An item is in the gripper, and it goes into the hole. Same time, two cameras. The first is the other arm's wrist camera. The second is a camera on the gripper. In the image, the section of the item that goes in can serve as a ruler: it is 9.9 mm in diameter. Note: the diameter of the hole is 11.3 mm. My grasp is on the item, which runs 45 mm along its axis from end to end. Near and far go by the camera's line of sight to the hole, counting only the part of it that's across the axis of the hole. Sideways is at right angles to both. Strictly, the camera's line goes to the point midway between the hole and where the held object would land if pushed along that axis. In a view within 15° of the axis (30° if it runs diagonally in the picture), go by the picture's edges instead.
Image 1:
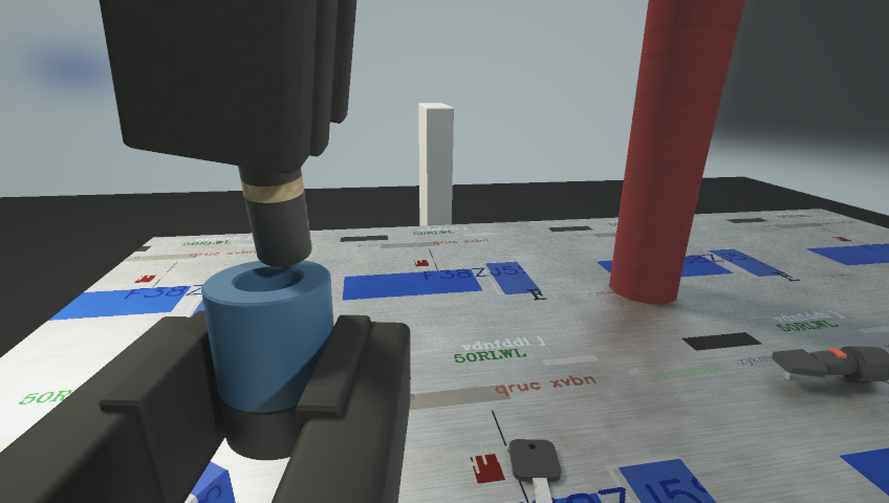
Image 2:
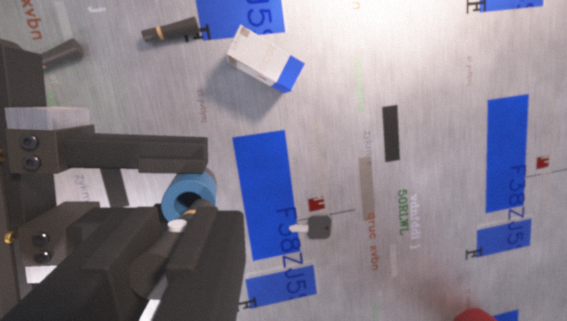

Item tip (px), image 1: (285, 253)
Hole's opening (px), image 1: (268, 278)
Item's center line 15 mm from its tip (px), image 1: (272, 178)
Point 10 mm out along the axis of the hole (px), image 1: (262, 224)
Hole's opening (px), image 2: (188, 205)
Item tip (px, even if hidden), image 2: (202, 210)
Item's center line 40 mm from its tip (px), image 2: (162, 265)
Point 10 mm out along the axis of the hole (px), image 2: (185, 214)
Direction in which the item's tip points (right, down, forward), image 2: [-0.01, -0.20, 0.98]
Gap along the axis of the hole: 2.7 mm
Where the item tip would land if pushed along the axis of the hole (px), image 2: (203, 207)
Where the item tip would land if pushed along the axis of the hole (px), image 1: (286, 266)
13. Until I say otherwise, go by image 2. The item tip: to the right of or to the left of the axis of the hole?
Right
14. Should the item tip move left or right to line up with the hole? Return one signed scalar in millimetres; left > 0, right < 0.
5.9
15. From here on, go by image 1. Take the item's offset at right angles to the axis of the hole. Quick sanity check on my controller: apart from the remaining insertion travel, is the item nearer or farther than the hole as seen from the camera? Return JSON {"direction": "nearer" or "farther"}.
{"direction": "farther"}
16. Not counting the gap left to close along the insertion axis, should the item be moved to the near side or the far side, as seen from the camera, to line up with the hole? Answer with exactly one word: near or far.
near
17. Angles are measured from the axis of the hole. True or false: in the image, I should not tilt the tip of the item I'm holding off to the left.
False
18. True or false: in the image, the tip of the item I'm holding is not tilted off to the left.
True
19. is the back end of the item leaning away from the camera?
no
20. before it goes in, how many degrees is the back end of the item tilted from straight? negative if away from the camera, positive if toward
+11°
